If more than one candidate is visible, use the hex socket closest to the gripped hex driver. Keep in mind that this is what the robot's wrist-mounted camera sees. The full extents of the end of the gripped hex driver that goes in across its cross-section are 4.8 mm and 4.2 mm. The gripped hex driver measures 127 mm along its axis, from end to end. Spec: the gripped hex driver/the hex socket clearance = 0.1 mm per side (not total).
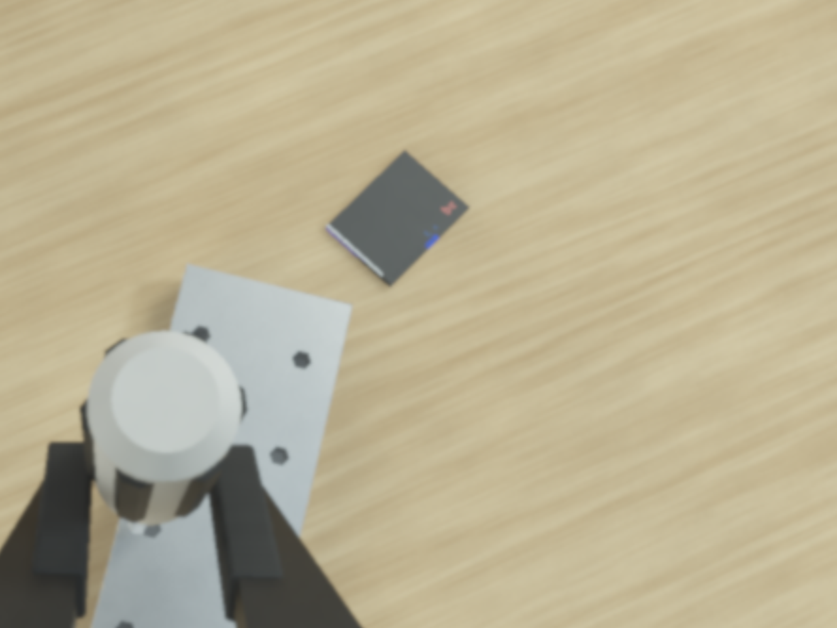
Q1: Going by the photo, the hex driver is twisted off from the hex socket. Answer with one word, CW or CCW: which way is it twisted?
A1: CCW
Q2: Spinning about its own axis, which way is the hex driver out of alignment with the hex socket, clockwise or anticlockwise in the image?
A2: It's out anticlockwise.
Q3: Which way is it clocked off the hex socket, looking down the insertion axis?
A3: Counterclockwise
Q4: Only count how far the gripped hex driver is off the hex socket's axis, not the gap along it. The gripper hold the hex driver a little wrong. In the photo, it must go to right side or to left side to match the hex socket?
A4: Right side
